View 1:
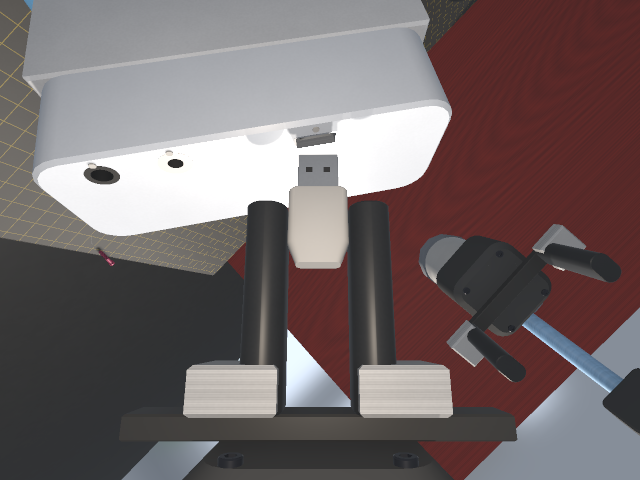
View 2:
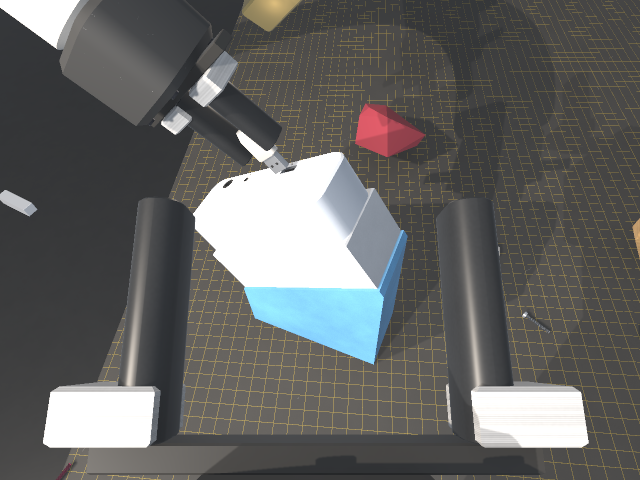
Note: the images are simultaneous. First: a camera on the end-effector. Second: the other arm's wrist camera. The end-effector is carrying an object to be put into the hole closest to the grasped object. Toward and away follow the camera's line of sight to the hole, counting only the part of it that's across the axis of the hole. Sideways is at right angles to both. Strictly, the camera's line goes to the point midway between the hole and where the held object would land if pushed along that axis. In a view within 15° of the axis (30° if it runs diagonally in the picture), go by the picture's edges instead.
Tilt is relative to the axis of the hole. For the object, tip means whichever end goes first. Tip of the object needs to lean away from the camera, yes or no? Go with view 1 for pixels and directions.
No
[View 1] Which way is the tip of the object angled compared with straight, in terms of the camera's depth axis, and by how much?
Away from the camera, 2°
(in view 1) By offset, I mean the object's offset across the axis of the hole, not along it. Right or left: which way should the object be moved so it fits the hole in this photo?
right
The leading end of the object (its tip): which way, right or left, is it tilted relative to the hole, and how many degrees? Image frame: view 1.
Right, 11°
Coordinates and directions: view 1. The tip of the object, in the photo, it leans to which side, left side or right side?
right
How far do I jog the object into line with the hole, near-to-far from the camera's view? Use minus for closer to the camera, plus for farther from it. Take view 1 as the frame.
-4 mm
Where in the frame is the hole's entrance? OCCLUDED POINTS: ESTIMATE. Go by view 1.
(316,140)
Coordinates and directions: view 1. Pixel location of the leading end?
(318,158)
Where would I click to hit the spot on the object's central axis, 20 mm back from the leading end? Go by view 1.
(318,215)
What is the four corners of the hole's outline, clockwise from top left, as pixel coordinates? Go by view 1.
(295,138), (335,132), (335,142), (296,148)
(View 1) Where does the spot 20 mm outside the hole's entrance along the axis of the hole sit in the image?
(329,196)
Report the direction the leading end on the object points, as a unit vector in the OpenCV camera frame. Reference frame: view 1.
[0.00, -0.91, 0.41]
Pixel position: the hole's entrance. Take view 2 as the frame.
(288,169)
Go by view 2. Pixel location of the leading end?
(282,169)
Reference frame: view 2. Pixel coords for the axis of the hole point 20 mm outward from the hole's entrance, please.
(270,145)
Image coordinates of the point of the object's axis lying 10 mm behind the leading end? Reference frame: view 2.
(271,157)
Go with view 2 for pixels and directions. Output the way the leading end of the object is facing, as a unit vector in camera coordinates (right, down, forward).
[0.66, 0.64, 0.40]
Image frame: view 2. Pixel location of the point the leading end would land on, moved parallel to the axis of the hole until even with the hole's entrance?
(285,173)
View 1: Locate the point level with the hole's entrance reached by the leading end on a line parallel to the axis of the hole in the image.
(315,148)
